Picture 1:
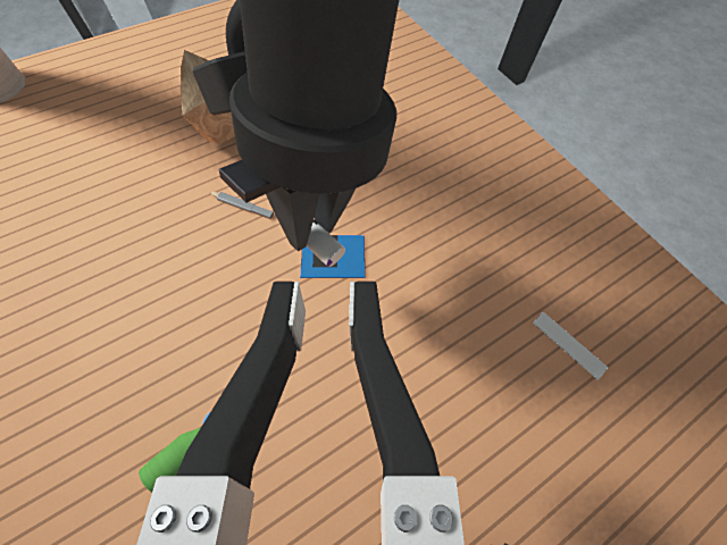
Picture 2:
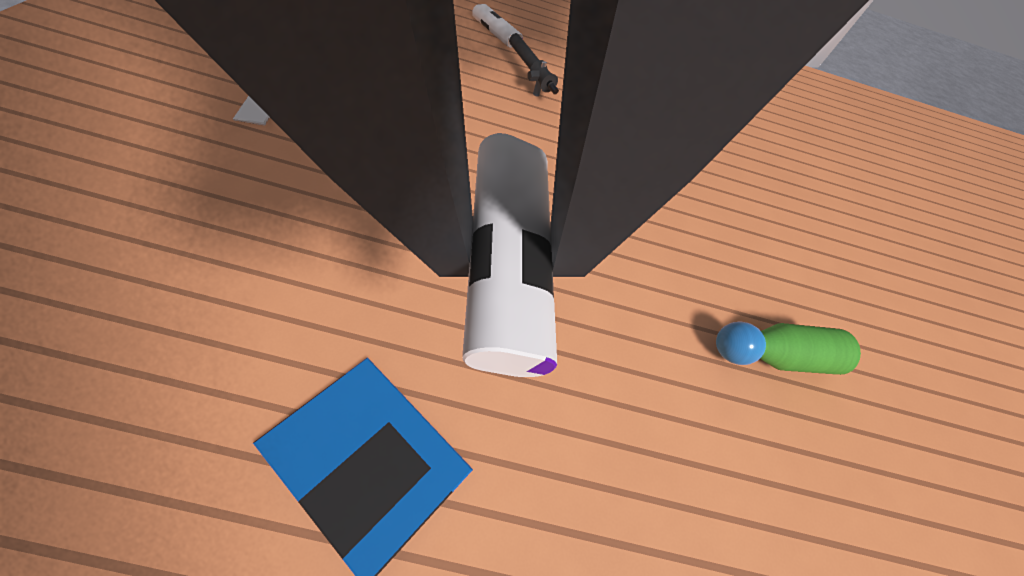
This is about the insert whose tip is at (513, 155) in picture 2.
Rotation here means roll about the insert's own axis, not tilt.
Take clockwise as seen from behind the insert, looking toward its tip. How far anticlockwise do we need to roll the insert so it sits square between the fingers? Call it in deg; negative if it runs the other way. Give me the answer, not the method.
27.2

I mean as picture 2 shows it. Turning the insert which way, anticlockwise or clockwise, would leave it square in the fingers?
anticlockwise

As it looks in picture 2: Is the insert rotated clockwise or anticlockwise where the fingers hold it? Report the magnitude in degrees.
clockwise, 27.2°

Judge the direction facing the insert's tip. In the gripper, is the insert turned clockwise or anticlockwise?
anticlockwise

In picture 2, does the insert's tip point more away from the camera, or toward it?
away
